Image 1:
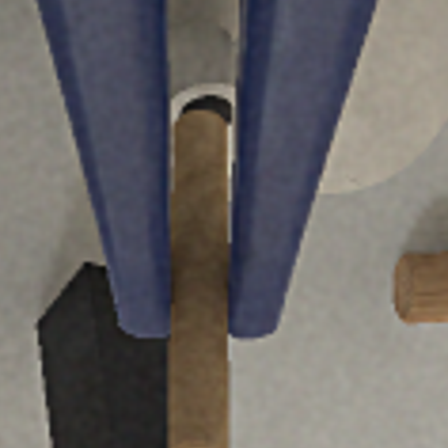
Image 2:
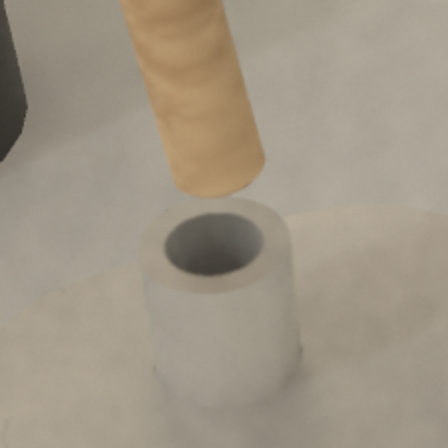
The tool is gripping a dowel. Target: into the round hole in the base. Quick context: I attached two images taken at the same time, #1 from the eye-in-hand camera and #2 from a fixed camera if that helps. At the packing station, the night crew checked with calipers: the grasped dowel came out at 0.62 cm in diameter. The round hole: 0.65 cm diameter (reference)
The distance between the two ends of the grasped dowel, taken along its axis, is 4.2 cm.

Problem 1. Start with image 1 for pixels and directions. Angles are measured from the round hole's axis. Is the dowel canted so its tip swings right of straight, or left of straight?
Right
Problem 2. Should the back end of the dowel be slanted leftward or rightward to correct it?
It should be slanted rightward.
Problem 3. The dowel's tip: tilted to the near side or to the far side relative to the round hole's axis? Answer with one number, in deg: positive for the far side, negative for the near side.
-1.6
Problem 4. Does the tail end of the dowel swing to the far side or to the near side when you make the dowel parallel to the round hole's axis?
near side
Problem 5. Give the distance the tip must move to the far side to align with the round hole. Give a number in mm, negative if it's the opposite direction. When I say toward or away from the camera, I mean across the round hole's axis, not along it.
3
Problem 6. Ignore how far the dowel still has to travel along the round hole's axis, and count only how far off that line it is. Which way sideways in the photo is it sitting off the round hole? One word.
left
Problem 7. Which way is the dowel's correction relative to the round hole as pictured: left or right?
Right
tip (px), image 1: [199, 125]
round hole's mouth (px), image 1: [206, 116]
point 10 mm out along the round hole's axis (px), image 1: [219, 182]
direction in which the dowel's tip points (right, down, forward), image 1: [0.01, -0.92, 0.39]
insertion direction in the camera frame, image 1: [-0.15, -0.89, 0.43]
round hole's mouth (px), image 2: [213, 244]
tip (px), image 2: [221, 175]
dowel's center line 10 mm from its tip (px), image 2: [183, 46]
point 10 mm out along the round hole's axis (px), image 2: [198, 121]
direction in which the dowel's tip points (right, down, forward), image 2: [0.22, 0.76, 0.62]
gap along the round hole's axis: 4 mm
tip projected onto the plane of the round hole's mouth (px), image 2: [226, 218]
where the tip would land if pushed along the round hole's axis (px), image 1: [195, 102]
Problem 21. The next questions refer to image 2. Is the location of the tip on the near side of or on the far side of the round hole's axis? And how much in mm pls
far side, 3 mm
